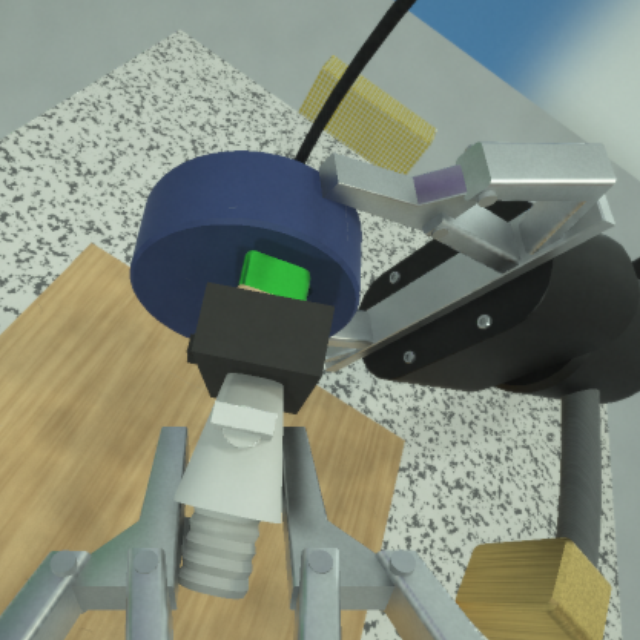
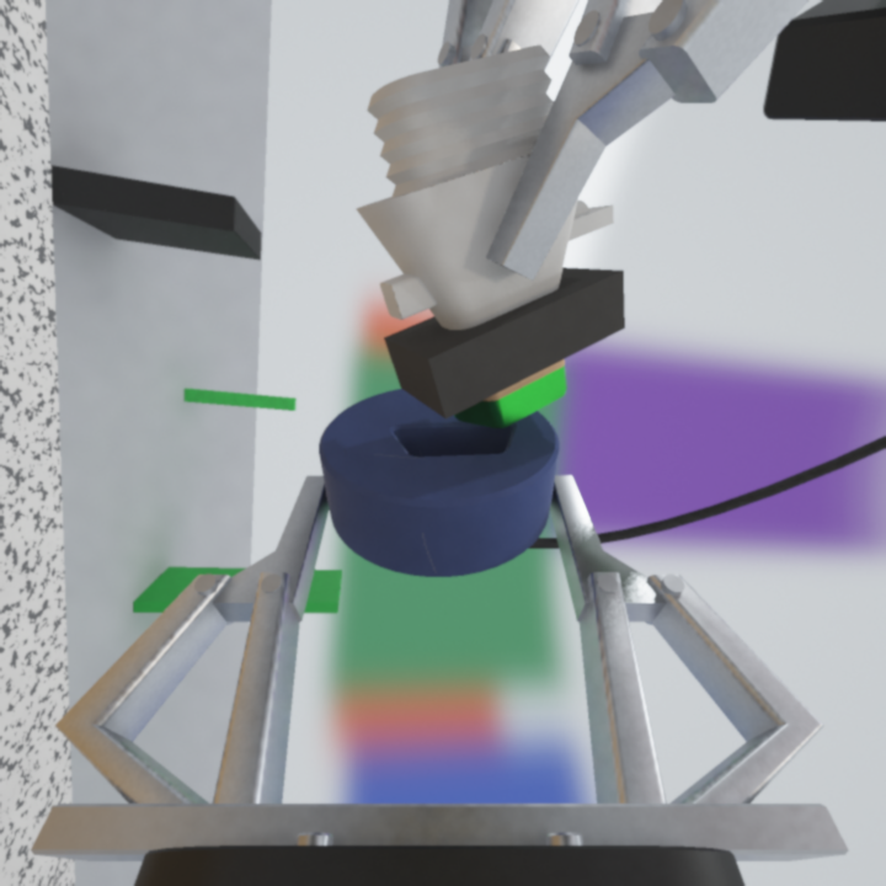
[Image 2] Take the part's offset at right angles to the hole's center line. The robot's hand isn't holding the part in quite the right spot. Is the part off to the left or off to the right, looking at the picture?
It's off to the right.
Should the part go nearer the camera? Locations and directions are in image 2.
Yes
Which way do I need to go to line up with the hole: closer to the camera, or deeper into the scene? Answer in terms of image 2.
Closer to the camera.
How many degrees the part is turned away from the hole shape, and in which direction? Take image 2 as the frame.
25° counterclockwise
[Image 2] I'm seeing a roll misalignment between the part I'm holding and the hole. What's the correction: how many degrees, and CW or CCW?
25° CW
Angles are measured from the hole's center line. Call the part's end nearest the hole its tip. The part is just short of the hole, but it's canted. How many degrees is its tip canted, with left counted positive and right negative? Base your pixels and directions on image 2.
-14°
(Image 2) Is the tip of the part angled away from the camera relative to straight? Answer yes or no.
yes
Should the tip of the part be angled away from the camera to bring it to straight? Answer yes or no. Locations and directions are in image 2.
no
